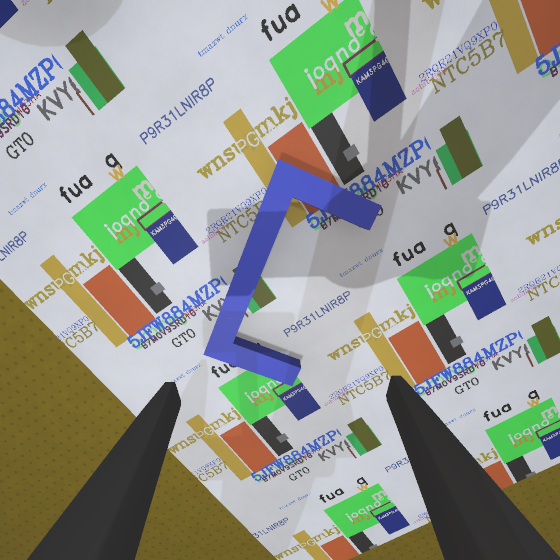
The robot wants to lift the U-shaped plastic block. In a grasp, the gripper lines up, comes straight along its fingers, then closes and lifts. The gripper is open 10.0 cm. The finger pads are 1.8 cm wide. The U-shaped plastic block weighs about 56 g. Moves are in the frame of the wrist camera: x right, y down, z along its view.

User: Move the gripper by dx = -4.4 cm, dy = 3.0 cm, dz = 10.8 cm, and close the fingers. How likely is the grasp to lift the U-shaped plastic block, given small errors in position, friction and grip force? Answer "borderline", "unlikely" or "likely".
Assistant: unlikely

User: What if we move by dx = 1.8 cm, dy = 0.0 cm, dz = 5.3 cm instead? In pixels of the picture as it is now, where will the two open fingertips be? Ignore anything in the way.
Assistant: (234, 359) and (384, 355)

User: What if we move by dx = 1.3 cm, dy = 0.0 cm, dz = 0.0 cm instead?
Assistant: (204, 391) and (414, 385)

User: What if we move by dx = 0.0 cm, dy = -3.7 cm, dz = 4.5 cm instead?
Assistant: (204, 304) and (360, 300)

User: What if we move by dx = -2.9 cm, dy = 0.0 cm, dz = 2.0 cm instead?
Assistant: (139, 377) and (321, 372)

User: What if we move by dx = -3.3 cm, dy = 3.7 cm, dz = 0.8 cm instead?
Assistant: (120, 458) and (317, 453)

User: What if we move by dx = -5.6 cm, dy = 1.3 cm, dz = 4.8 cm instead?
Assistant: (118, 382) and (272, 378)

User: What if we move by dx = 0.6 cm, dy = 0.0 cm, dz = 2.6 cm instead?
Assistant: (204, 374) and (380, 369)

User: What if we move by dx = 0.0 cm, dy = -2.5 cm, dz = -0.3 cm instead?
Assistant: (176, 339) and (390, 333)
